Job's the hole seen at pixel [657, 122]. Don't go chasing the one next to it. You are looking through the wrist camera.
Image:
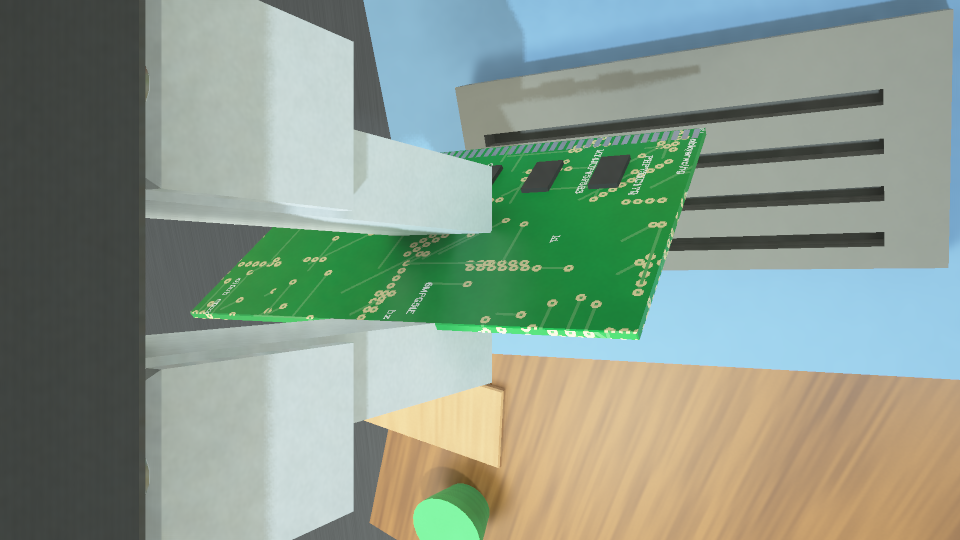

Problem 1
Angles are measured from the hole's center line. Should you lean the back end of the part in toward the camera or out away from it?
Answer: toward

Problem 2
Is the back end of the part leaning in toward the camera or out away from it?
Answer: away

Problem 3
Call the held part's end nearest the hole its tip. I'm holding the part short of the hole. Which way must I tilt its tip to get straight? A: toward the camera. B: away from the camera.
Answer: B

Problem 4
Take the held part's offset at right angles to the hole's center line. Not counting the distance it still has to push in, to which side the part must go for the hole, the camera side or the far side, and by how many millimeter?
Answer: To the camera side, 27.8 mm.

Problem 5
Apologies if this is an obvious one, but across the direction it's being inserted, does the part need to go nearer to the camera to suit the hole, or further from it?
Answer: nearer

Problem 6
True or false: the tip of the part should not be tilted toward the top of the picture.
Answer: True
